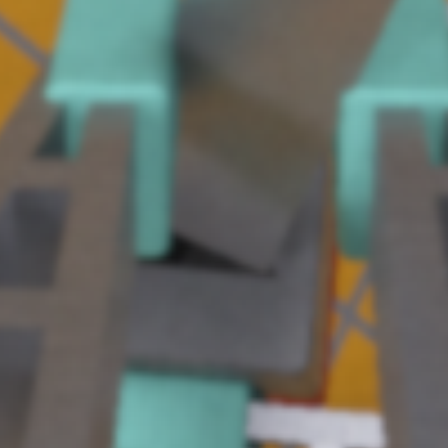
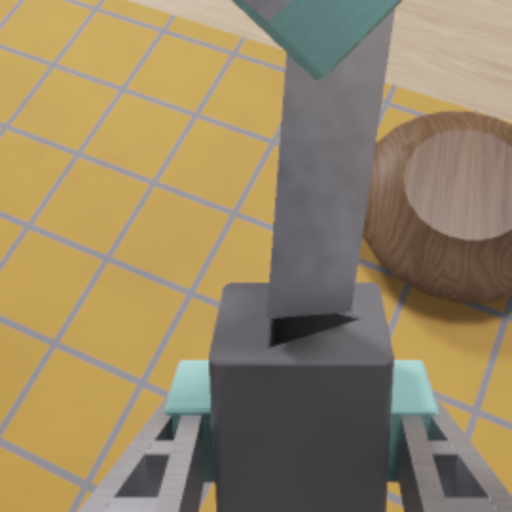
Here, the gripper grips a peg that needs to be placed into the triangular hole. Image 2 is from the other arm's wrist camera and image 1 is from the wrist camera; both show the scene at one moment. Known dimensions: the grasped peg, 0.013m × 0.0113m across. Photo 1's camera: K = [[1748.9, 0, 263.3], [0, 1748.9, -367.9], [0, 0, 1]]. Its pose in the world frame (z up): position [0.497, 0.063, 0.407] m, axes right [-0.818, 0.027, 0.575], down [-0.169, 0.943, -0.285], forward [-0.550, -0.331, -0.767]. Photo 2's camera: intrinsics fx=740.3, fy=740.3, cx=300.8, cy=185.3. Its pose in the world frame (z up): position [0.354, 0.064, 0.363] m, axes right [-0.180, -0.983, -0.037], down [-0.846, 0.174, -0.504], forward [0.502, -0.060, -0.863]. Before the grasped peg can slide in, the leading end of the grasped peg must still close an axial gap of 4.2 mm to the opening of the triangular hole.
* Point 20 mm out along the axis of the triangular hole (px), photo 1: [181, 183]
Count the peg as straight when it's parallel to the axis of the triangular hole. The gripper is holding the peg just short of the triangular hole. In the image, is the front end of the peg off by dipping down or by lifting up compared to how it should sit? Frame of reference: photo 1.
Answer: down
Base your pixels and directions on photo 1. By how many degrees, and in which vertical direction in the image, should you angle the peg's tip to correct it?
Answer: 4° up
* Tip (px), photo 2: [303, 301]
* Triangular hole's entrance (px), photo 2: [301, 317]
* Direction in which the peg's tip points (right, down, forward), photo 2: [-0.08, 0.87, 0.49]
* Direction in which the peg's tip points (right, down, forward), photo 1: [-0.10, 0.52, 0.85]
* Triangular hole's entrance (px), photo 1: [201, 218]
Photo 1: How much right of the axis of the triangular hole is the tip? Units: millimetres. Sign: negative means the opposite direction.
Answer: +2.2
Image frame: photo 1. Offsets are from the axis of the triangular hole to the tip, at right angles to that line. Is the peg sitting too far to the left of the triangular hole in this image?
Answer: No
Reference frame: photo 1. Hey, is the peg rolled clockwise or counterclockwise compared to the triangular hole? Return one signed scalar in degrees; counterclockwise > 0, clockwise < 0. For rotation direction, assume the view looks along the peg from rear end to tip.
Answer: -17
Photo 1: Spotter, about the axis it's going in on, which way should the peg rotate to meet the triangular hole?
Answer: Counterclockwise
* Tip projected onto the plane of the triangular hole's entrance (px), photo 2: [303, 325]
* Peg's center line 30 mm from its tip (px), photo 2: [322, 122]
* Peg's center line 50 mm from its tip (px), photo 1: [270, 52]
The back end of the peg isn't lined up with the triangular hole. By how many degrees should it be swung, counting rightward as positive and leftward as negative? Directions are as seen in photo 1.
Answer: -9°
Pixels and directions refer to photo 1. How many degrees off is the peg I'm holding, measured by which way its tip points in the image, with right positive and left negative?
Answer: -9°
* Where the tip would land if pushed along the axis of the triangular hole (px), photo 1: [223, 217]
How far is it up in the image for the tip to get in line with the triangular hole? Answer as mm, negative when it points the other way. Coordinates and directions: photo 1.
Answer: -0.1
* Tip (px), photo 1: [219, 210]
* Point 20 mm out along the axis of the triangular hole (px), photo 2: [301, 200]
